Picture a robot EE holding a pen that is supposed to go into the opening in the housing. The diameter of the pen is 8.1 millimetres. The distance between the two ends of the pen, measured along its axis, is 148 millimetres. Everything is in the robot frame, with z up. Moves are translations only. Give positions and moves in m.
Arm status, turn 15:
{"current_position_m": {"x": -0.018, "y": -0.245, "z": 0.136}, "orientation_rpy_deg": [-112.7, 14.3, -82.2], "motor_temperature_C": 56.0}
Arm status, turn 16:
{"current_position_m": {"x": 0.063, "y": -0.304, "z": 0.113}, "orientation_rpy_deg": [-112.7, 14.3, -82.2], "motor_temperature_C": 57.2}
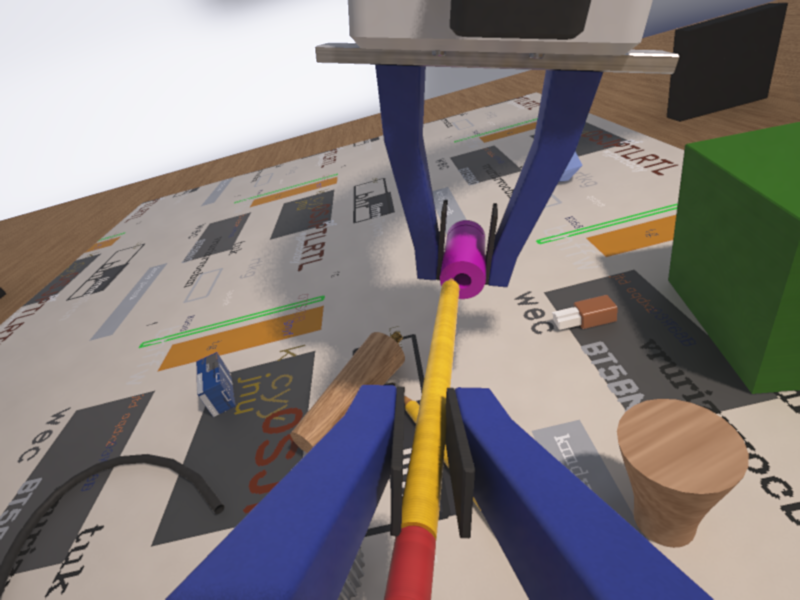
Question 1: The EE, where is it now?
{"x": 0.063, "y": -0.304, "z": 0.113}
